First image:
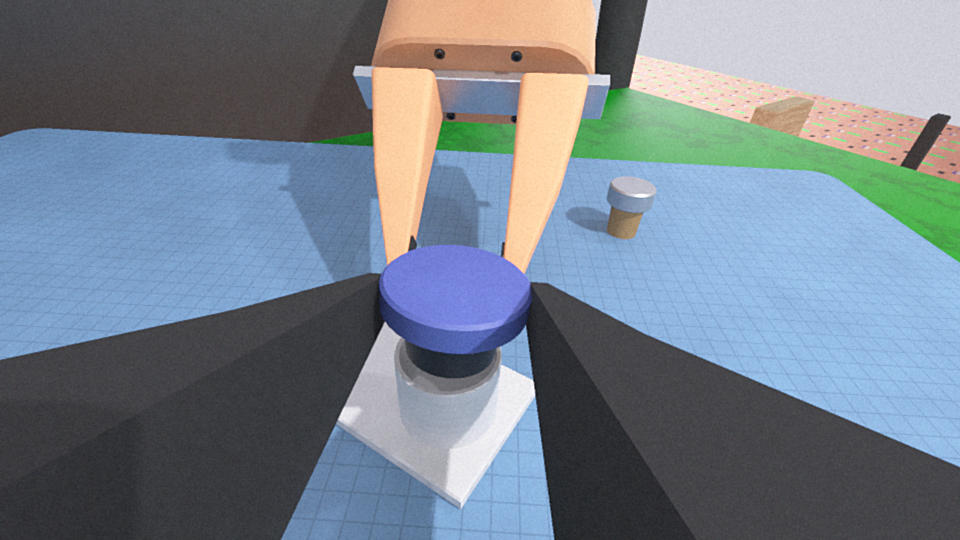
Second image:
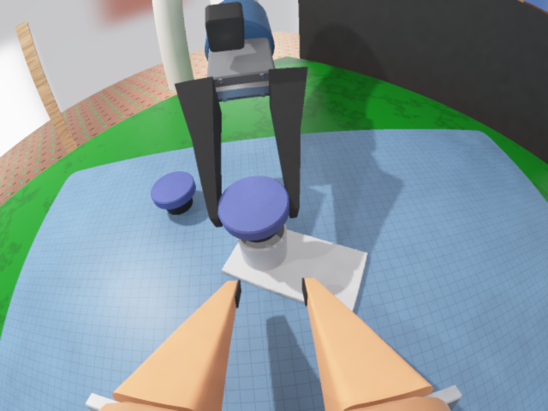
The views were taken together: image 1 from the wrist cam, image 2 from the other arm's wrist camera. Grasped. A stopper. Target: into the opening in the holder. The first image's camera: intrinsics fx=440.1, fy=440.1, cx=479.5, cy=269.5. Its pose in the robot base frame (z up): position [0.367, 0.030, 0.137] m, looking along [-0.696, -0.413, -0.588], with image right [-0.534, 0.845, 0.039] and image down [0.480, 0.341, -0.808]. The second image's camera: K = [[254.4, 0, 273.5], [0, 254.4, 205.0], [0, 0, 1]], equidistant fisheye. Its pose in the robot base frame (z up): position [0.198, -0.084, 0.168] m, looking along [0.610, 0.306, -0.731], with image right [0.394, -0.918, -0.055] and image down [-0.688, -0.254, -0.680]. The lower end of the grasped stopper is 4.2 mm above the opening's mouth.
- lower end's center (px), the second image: x=258, y=224
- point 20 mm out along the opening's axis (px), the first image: x=448, y=304
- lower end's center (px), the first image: x=450, y=346
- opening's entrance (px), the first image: x=448, y=352

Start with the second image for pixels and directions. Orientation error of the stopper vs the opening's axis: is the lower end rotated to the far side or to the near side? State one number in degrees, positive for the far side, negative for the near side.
+5.0

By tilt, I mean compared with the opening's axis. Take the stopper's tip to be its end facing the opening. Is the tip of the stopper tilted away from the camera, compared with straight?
Yes
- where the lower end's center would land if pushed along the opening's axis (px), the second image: x=259, y=228
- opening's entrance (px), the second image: x=261, y=229
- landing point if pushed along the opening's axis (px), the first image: x=450, y=355

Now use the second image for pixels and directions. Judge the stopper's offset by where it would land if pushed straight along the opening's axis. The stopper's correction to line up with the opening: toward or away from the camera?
Toward

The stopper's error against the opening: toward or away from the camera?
Away
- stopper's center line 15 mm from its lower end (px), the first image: x=454, y=307
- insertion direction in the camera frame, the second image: [0.06, 0.68, 0.73]
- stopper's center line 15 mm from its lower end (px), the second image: x=255, y=211
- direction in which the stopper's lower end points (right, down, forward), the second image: [0.11, 0.60, 0.79]
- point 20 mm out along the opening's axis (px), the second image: x=258, y=209

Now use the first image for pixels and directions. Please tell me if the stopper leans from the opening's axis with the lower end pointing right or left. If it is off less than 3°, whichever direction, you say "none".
left

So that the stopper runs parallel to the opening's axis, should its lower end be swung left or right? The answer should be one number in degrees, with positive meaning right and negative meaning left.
+4.4
